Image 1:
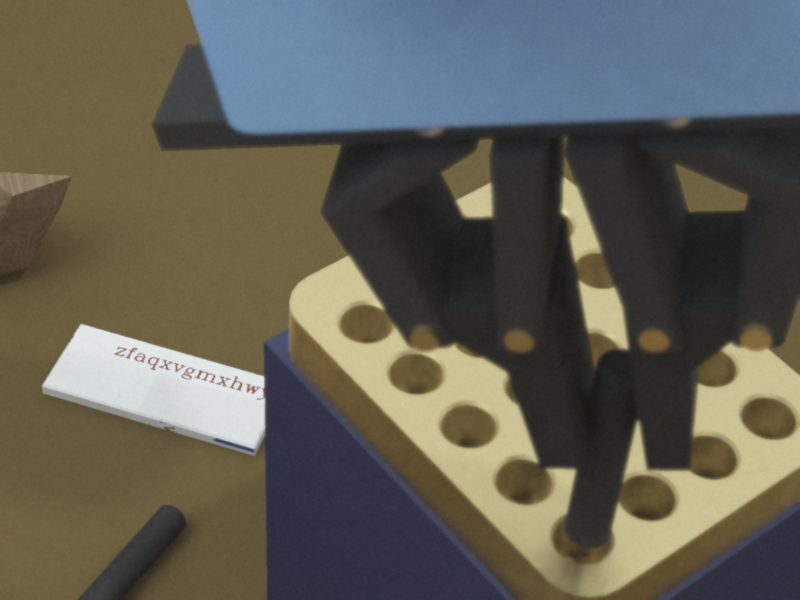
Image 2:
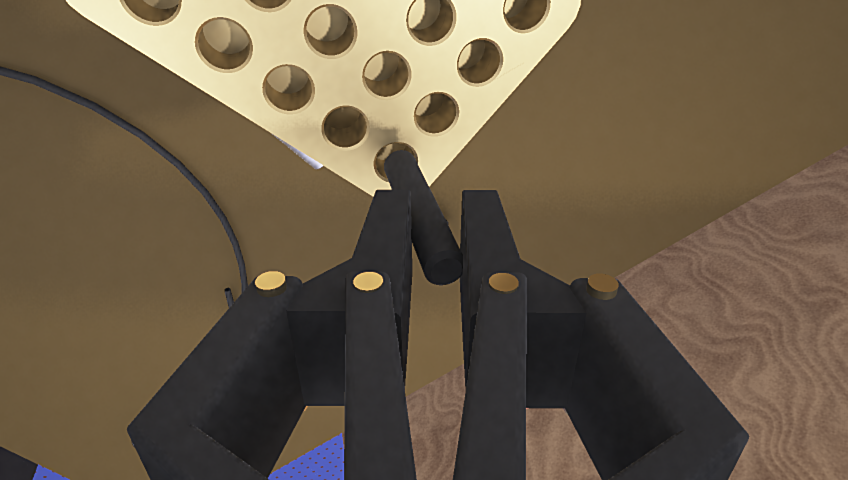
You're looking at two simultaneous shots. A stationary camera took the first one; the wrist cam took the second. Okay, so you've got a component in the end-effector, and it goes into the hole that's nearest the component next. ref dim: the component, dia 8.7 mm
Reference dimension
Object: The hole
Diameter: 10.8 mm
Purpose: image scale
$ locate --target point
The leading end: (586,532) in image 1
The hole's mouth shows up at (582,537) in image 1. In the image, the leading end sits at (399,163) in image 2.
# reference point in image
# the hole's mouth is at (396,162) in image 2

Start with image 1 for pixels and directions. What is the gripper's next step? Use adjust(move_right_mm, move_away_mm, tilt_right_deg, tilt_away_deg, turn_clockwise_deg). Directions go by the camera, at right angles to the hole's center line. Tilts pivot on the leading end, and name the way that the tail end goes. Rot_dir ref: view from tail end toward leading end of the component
adjust(-0.6, -0.5, 0, 0, 0)
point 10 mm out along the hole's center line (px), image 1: (589,505)
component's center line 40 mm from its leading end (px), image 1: (617,393)
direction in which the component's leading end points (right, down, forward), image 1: [-0.05, 0.68, 0.73]
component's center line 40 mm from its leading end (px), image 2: (436,249)
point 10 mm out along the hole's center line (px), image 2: (403,180)
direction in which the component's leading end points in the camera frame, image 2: [-0.23, -0.56, 0.80]
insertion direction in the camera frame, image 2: [-0.23, -0.56, 0.80]
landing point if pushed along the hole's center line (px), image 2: (398,161)
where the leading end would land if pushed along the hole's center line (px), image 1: (586,536)
